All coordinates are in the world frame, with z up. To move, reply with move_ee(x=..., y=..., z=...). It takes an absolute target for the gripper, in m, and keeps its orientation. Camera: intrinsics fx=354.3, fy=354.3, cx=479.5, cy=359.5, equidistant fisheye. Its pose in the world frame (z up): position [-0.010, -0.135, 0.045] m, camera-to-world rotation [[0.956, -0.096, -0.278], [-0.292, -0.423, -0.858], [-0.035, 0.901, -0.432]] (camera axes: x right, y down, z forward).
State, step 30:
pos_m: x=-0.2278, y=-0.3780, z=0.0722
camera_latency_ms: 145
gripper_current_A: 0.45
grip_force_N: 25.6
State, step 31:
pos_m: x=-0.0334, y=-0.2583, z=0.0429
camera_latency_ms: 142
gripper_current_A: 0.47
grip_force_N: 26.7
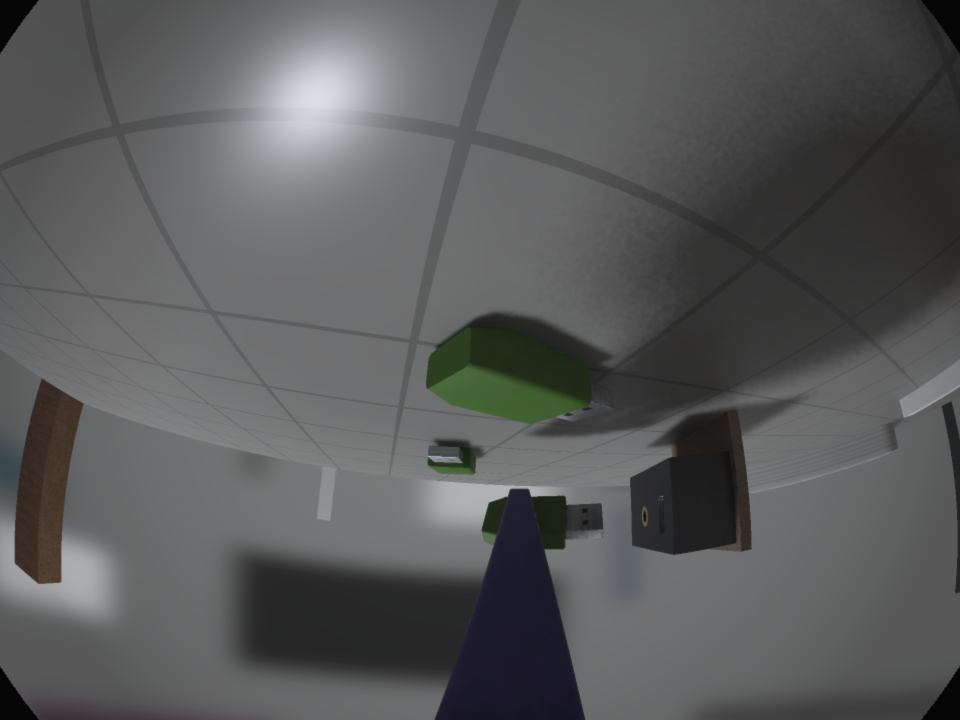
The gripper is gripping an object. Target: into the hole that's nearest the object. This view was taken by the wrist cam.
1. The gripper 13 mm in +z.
move_ee(x=-0.0334, y=-0.2583, z=0.0559)

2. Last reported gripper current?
0.47 A

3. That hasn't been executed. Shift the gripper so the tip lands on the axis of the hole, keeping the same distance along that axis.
move_ee(x=-0.0334, y=-0.2583, z=0.0431)

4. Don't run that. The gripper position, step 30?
x=-0.2278, y=-0.3780, z=0.0722
